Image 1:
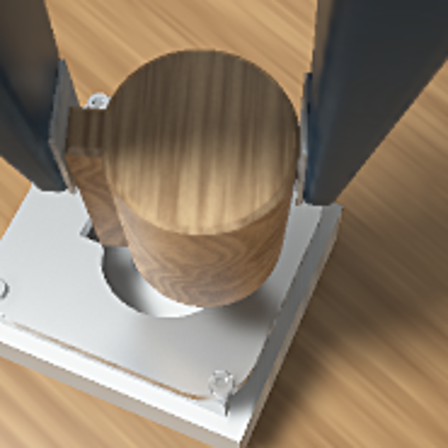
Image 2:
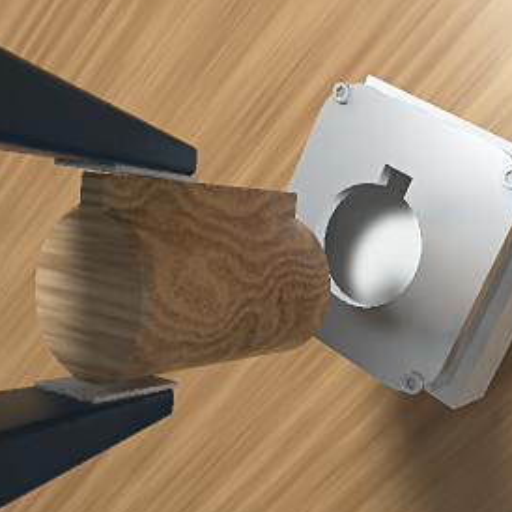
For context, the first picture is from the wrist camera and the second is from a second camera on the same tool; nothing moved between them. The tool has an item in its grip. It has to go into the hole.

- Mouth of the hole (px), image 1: (169, 252)
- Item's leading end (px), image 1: (206, 234)
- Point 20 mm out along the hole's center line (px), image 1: (162, 220)
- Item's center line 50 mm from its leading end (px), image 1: (201, 145)
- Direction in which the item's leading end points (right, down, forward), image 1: [-0.07, 0.25, 0.97]
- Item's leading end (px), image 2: (279, 282)
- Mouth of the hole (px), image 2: (365, 245)
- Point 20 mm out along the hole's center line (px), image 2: (326, 242)
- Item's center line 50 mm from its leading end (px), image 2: (102, 292)
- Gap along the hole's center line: 29 mm
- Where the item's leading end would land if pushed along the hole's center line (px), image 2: (341, 281)
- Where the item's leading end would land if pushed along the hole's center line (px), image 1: (211, 279)

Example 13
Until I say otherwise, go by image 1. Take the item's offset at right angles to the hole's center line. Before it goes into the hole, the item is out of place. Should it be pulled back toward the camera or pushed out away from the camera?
Pushed out

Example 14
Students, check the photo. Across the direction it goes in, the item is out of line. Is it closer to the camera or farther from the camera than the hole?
Closer

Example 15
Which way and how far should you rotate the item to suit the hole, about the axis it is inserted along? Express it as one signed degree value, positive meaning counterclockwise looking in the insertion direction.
-20°

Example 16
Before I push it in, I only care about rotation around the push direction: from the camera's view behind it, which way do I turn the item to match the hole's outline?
Clockwise

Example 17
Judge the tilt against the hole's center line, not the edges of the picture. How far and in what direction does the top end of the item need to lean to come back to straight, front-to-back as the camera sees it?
5° away from the camera

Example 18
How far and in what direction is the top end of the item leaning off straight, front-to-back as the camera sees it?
5° toward the camera

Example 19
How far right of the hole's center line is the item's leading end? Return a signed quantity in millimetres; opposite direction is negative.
10

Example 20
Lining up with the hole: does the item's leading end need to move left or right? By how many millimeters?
Left, 10 mm
